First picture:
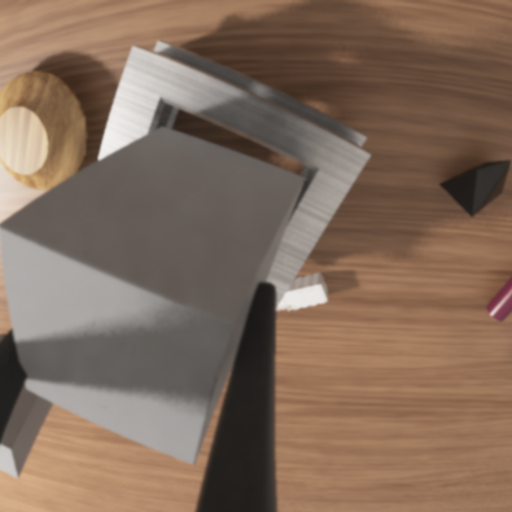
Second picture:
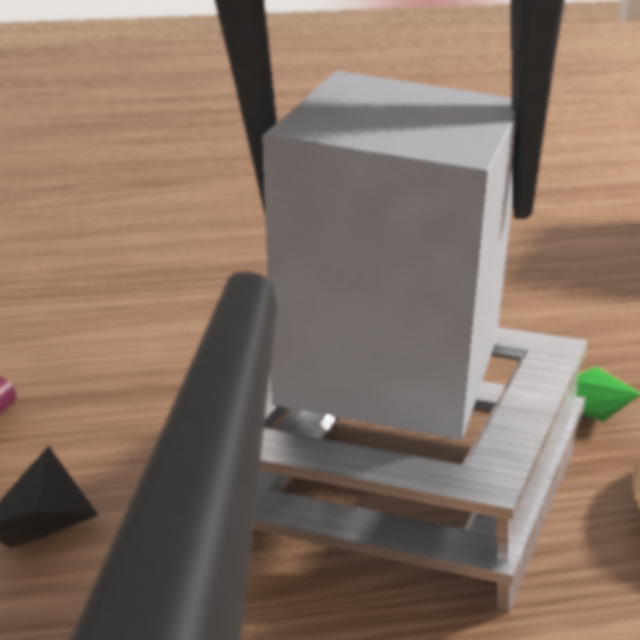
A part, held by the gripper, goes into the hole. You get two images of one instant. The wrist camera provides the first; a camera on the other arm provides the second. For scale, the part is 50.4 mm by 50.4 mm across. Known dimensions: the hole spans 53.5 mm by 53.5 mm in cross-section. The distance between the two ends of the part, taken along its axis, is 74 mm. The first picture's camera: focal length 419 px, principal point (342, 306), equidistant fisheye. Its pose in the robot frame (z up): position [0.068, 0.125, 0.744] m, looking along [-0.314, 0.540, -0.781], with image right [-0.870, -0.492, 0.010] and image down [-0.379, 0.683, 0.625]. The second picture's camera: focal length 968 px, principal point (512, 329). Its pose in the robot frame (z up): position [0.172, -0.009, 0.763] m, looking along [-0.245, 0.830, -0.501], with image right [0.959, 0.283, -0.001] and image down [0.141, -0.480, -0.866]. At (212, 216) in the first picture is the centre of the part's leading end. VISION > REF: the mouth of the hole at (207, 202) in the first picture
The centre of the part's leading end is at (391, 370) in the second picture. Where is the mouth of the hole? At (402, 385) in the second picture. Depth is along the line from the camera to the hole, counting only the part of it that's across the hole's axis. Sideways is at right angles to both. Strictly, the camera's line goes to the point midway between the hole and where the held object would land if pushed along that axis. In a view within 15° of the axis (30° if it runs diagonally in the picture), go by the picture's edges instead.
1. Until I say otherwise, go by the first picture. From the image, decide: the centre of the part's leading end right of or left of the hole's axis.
right
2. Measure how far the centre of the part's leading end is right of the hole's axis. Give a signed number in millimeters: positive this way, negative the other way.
4.1
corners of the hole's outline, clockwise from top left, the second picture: (353, 326), (521, 351), (462, 459), (268, 424)
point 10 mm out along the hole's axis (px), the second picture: (400, 355)
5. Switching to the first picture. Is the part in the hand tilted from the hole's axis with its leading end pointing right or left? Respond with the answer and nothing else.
right
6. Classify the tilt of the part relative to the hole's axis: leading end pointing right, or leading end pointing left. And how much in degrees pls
6 deg right
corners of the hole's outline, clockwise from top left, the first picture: (163, 103), (311, 170), (248, 287), (123, 233)
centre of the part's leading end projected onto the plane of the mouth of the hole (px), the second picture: (392, 379)
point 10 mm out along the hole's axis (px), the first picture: (199, 215)
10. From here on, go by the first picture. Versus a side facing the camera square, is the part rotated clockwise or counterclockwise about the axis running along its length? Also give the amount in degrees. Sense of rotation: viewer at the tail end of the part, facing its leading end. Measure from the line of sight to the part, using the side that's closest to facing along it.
23 deg counterclockwise
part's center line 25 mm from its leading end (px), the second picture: (395, 292)
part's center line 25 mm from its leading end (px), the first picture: (184, 251)
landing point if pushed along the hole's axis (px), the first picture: (215, 212)
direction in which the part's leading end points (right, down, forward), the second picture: [-0.10, 0.85, 0.52]
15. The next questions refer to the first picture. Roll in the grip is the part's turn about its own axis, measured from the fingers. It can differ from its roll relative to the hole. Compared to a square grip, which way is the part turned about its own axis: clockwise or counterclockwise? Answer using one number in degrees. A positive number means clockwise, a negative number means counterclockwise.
23
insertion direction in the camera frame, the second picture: [0.00, 0.87, 0.50]
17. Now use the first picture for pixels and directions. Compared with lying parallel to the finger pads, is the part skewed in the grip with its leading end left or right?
right
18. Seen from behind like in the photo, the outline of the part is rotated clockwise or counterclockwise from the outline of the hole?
counterclockwise
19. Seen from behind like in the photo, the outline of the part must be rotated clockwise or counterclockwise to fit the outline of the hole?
clockwise
